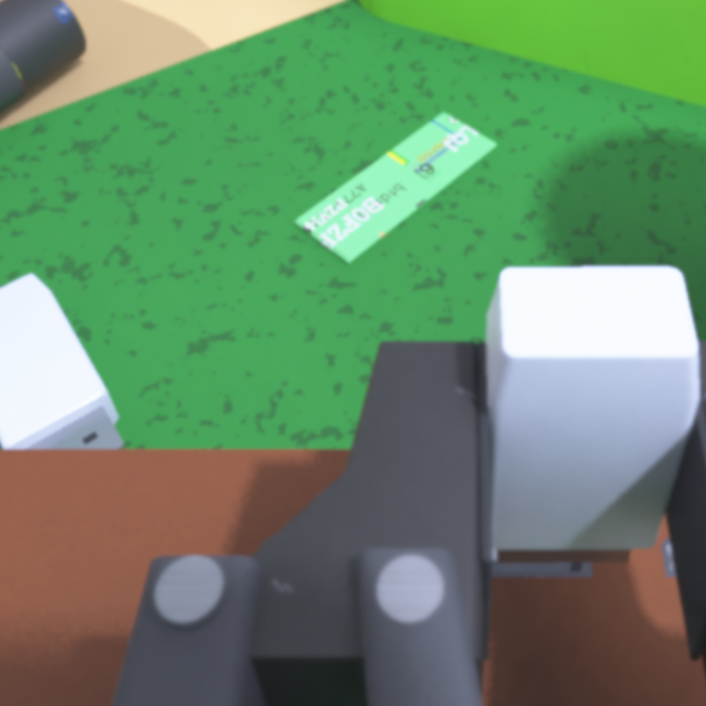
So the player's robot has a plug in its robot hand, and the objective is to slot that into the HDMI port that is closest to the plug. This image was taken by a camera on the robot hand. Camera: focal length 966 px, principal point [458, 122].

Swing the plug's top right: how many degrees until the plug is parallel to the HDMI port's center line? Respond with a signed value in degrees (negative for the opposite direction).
0
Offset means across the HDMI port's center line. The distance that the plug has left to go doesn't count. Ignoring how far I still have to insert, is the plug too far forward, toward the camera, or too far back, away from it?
It's too far forward.
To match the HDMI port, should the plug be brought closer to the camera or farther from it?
Farther
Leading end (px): [560, 542]
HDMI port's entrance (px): [525, 551]
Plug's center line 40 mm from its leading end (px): [594, 320]
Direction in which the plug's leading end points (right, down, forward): [0.00, 0.74, 0.67]
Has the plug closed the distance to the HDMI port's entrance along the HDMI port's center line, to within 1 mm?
No
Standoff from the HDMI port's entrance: 11 mm
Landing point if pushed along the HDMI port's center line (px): [554, 586]
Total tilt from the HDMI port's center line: 0 degrees
